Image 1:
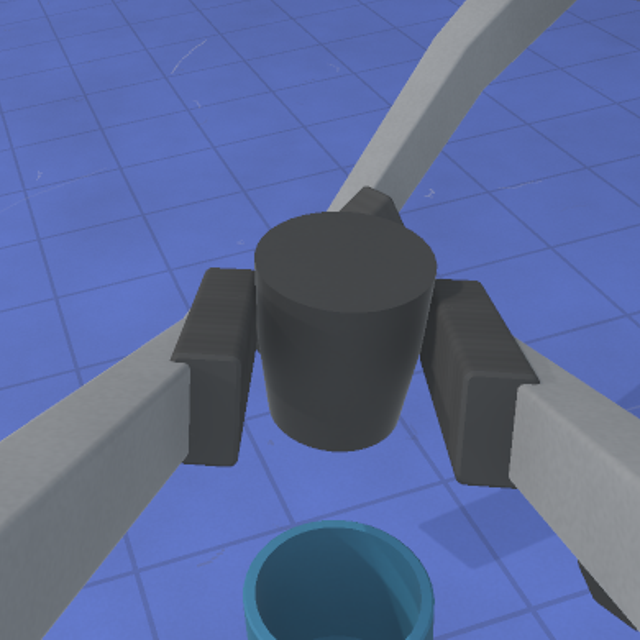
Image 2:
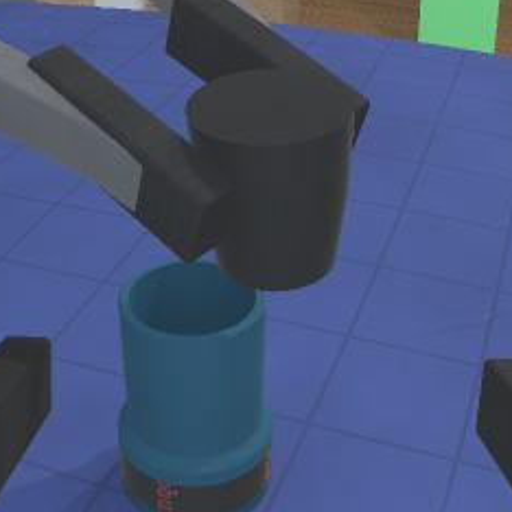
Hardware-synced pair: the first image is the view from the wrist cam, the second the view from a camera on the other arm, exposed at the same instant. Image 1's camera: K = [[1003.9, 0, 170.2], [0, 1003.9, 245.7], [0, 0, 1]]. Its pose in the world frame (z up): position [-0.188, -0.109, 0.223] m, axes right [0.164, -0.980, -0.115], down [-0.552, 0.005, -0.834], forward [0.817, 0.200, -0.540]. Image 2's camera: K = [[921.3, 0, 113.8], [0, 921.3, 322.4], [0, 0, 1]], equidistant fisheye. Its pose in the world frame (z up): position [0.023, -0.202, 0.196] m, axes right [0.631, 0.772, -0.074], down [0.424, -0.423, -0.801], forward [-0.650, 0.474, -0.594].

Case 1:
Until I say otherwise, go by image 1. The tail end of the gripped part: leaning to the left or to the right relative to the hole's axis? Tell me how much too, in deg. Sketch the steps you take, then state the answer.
Bottom at (333,405)
20 mm back along its center line: (340,305)
If it were straight, that would be at (329,306)
The difference has a component of 11.1 px to the right
At about 6.73 px/mm, that's 11.1 / 6.73 = 1.6 mm
Its tail end leans asin(1.6 / 20) = 5° that way, so its bottom points to the left
Final answer: 5° right
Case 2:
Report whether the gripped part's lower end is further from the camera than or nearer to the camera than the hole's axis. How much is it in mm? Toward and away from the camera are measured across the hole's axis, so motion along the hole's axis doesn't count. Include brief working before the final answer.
Image 1: bottom at (333,405), hole at (337,591)
Image 2: bottom at (276,253), hole at (191,296)
Let g be the gap along the axis, d the offset away from image 1's camera, and s the offset to the right in image 1
s ≈ 0.5 mm
In image 1 it looks 28.4 mm out along the axis: 0.61 g + 0.79 d = 28.4
In image 2 it looks 6.9 mm out along the axis: 0.82 g - 0.4 d - 0.41 s = 6.9
Solving: g = 19.0 mm, d = 21.3 mm
Final answer: 21.3 mm further
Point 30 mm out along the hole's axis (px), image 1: (331,450)
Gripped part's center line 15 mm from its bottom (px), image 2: (273,178)
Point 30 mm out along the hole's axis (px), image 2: (187,159)
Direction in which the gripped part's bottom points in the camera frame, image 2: [0.13, 0.76, 0.64]
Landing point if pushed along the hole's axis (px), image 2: (273,341)
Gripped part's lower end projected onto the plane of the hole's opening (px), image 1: (336,488)
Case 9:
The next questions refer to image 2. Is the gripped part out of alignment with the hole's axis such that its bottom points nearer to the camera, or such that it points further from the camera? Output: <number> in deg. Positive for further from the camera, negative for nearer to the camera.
+4
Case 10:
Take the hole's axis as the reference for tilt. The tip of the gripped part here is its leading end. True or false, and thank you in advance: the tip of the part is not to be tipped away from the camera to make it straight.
True
